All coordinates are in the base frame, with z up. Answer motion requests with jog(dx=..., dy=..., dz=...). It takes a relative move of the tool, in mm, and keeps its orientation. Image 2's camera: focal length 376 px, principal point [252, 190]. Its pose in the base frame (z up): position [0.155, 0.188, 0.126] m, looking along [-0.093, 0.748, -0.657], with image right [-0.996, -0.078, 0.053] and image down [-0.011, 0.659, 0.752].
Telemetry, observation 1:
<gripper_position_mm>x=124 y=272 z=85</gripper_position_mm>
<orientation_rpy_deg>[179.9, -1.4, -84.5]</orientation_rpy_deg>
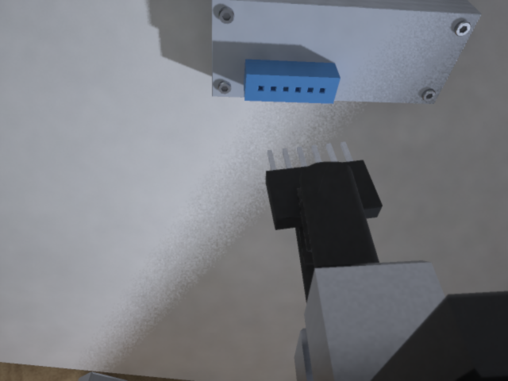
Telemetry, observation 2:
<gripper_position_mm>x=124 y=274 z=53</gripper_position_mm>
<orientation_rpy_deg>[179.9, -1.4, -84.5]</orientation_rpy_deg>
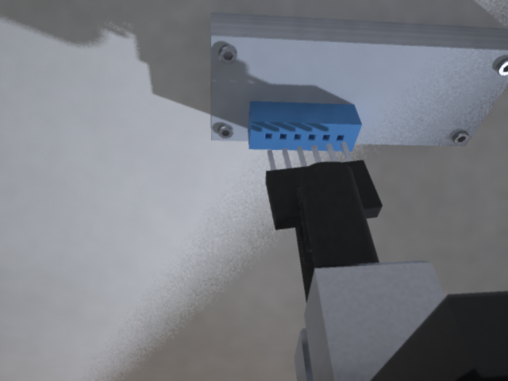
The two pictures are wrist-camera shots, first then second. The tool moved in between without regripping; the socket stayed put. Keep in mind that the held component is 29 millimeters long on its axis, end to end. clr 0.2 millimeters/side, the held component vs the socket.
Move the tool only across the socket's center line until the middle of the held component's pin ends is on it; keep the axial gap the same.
jog(dx=0, dy=0, dz=0)
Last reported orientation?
[179.9, -1.4, -84.5]
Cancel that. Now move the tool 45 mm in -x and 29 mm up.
jog(dx=-45, dy=0, dz=29)
